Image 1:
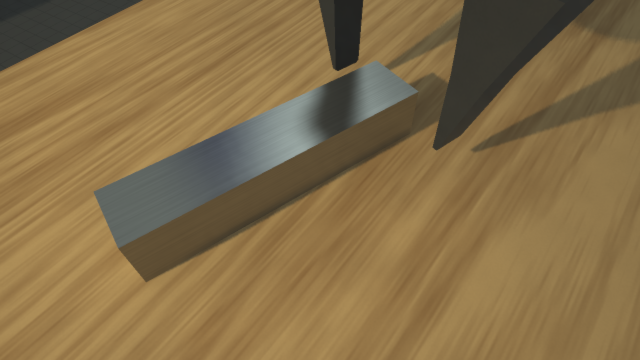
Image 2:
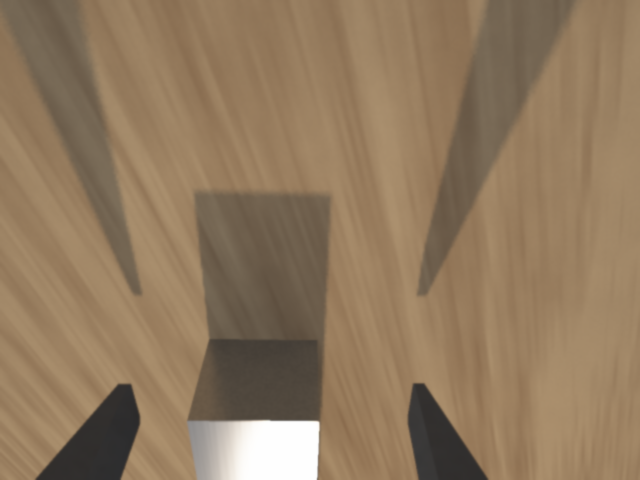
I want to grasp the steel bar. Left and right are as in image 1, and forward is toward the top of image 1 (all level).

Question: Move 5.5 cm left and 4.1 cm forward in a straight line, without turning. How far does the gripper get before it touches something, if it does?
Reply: About 2.7 cm
